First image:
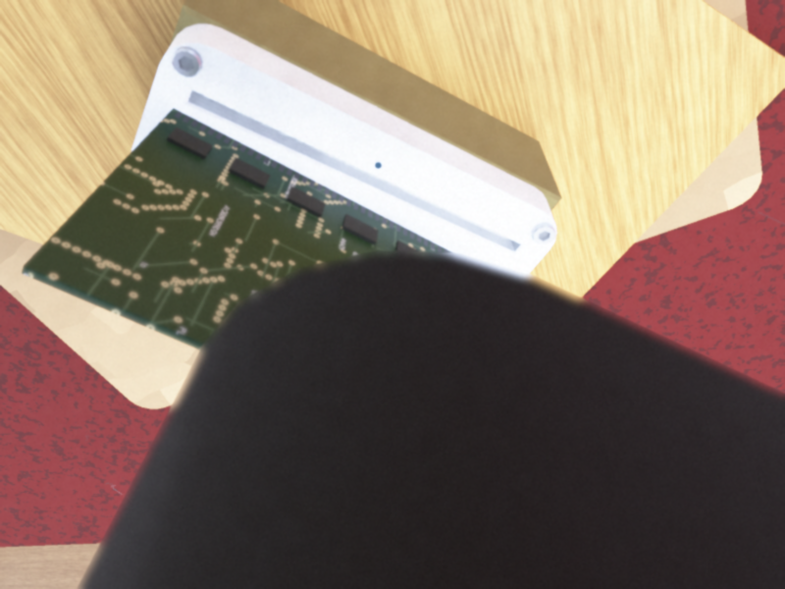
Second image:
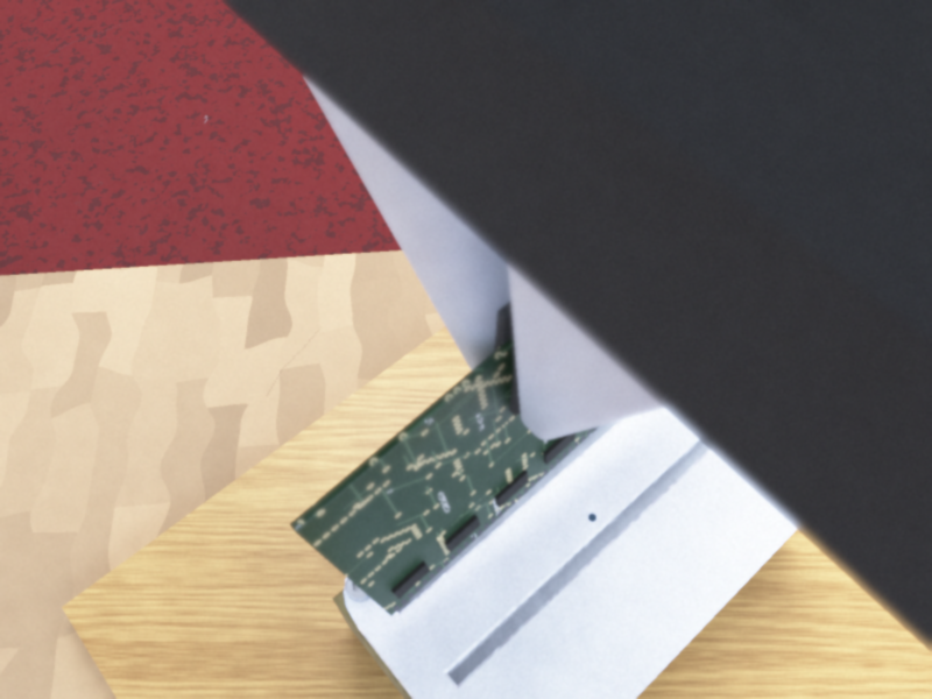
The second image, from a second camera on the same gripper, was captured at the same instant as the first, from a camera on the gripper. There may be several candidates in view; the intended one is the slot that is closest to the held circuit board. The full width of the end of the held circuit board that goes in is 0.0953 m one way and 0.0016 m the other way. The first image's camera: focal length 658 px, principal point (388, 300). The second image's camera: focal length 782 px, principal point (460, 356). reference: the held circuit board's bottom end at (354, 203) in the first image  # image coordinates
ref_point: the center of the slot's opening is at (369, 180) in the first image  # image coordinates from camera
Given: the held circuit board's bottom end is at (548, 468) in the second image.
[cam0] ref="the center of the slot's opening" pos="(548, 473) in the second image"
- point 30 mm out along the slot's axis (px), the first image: (368, 248)
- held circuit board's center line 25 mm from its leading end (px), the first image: (343, 256)
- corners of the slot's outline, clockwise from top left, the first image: (194, 92), (520, 244), (512, 252), (189, 104)
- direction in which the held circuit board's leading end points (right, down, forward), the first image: [0.06, -0.58, 0.81]
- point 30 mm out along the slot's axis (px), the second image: (563, 421)
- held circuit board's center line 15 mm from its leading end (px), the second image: (547, 445)
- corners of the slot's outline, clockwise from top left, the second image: (391, 598), (672, 357), (682, 366), (401, 610)
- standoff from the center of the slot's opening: 11.6 mm
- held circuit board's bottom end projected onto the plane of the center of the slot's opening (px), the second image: (543, 486)
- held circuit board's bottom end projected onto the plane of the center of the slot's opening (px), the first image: (355, 179)
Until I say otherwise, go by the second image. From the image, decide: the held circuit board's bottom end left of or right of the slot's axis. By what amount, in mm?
left, 0.3 mm
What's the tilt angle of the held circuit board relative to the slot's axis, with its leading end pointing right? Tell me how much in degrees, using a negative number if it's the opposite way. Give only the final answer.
6
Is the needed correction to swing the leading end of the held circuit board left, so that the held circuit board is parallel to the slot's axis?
yes
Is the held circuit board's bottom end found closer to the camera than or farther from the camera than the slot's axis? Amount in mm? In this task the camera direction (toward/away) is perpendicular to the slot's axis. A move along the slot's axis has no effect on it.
closer, 3.7 mm
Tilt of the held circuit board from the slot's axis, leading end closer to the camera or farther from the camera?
farther
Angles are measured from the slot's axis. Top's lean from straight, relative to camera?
4° toward the camera.
